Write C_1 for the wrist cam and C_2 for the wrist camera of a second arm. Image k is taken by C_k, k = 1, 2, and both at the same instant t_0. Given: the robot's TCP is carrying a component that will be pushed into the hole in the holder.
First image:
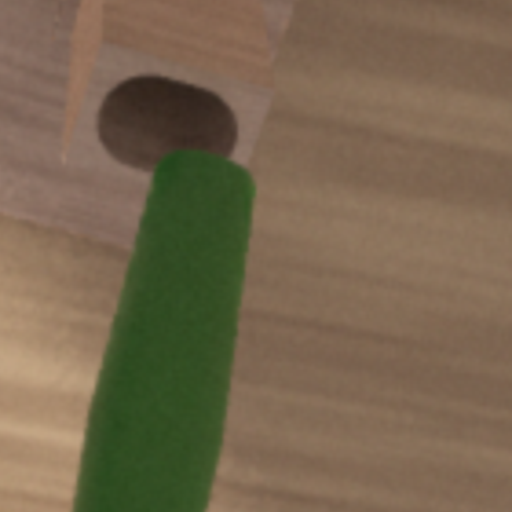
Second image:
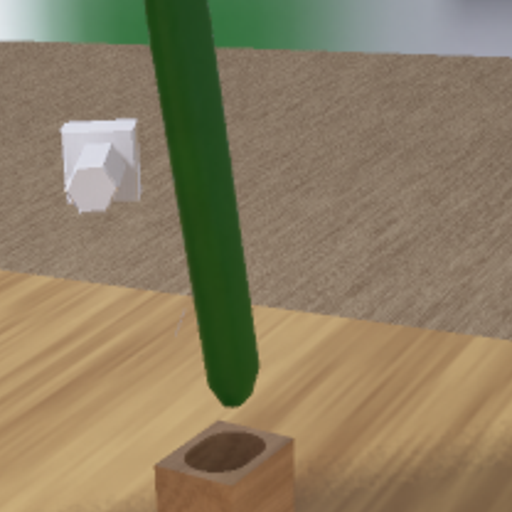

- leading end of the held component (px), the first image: x=207, y=170
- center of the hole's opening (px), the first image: x=167, y=128
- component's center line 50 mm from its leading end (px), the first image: x=158, y=410
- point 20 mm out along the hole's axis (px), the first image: x=170, y=221
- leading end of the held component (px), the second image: x=237, y=398
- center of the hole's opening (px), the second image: x=225, y=451
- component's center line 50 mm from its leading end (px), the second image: x=184, y=54
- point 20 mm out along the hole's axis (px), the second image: x=221, y=326
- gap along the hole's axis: 0.007 m
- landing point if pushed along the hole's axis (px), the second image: x=238, y=441
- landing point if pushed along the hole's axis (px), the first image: x=204, y=138
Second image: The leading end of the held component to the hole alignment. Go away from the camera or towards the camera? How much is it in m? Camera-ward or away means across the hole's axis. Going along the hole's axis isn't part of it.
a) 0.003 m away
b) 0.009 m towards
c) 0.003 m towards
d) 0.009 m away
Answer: c
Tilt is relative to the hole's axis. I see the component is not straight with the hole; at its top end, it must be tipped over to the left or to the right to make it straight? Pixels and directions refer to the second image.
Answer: It must be tipped to the right.
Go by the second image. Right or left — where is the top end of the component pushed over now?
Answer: It is pushed over to the left.
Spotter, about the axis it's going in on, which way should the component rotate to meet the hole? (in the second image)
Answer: Clockwise
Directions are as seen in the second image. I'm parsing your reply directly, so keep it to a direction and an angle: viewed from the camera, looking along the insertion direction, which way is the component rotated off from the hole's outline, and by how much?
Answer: counterclockwise 4°
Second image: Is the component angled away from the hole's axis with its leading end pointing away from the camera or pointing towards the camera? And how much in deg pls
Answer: away, 4°
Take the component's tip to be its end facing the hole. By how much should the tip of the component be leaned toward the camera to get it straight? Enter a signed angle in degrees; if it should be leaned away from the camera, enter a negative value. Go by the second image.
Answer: 4°
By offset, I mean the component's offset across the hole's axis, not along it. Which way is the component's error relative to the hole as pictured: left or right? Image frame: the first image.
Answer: Right
